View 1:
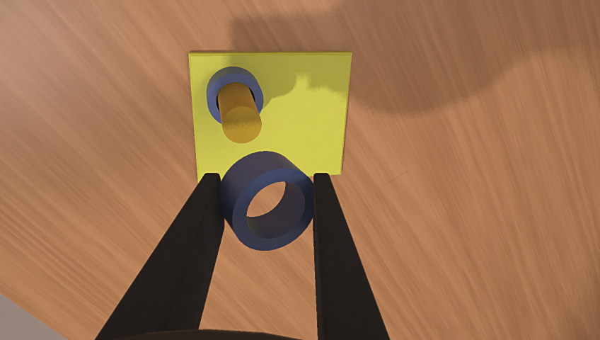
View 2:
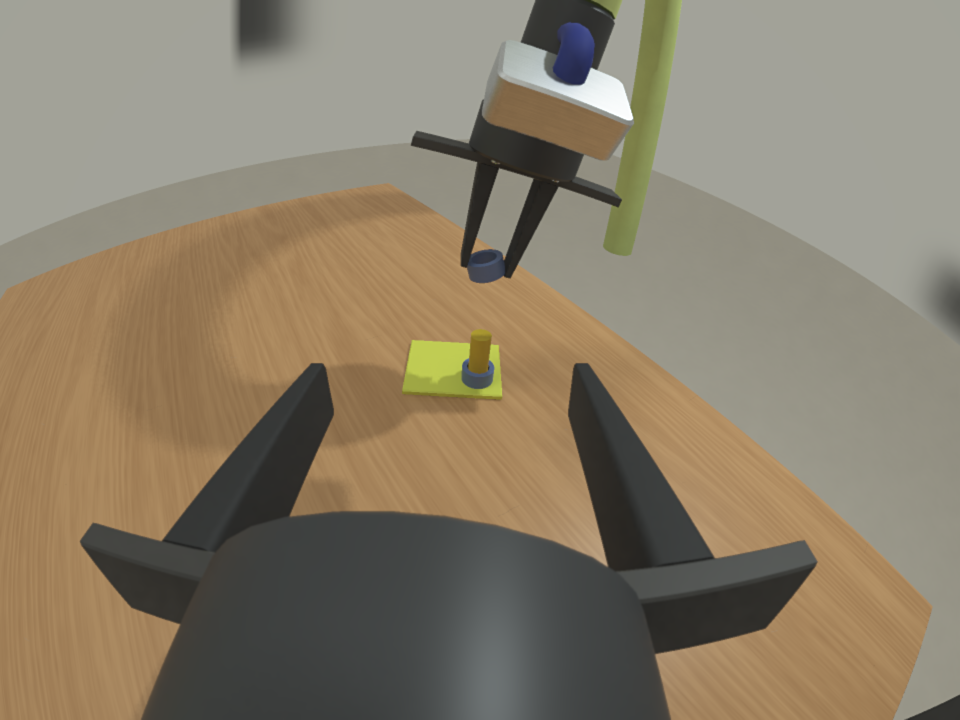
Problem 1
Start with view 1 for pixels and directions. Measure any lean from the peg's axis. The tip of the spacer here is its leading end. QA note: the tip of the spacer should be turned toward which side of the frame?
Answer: Right
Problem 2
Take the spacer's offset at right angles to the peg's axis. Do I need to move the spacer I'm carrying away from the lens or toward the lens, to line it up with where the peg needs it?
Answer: I need to move it toward the lens.
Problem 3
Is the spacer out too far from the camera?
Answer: Yes
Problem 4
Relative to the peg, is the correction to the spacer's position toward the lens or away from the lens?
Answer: Toward the lens
